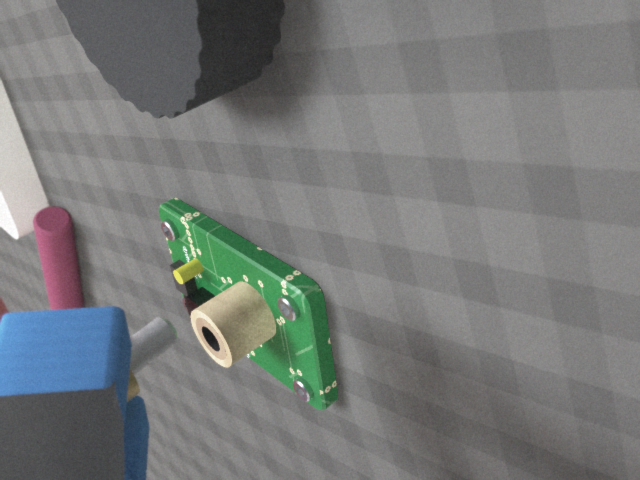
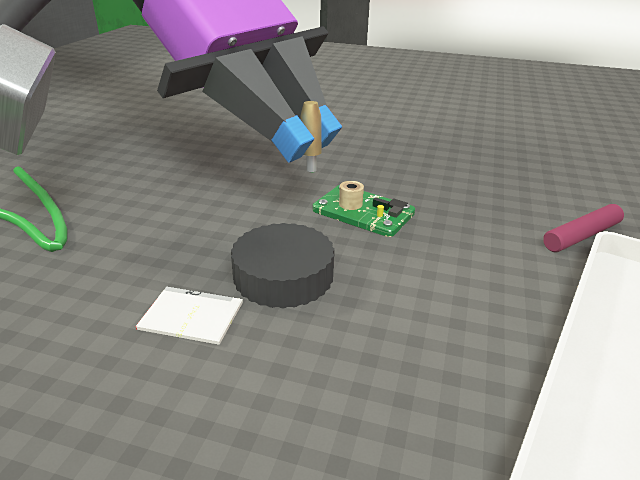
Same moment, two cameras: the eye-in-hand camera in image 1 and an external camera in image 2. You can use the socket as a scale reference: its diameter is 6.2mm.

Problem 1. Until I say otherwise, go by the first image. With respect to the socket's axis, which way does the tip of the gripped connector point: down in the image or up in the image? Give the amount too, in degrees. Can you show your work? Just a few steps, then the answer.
Tip at (170, 327)
10 mm back along its center line: (123, 362)
If it were straight, that would be at (120, 359)
The difference has a component of 4.8 px down in the image
At about 6.04 px/mm, that's 4.8 / 6.04 = 0.8 mm
Its tail end leans asin(0.8 / 10) = 5° that way, so its tip points up in the image
Answer: up, 5°
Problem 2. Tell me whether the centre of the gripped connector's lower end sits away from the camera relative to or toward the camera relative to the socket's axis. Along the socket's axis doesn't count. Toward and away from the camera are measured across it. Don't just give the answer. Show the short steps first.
The first image: tip at (170, 327), socket at (210, 338)
The second image: tip at (311, 171), socket at (351, 186)
Let g be the gap along the axis, d the offset away from the first image's camera, and s the offset downward in the first image
s ≈ -6.0 mm
In the first image it looks 4.7 mm out along the axis: 0.94 g + 0.33 d + 0.01 s = 4.7
In the second image it looks -22.7 mm across the axis (right is positive): 0.97 d - 0.26 s = -22.7
Solving: g = 13.8 mm, d = -25.0 mm
Answer: toward
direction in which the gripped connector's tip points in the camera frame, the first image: [0.68, -0.53, 0.51]
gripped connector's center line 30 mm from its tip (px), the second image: (310, 117)
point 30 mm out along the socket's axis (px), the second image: (354, 137)
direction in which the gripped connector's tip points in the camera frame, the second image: [0.00, 0.87, 0.49]
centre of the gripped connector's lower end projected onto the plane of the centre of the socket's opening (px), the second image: (311, 193)
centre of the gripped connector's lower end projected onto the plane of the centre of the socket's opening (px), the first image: (233, 287)
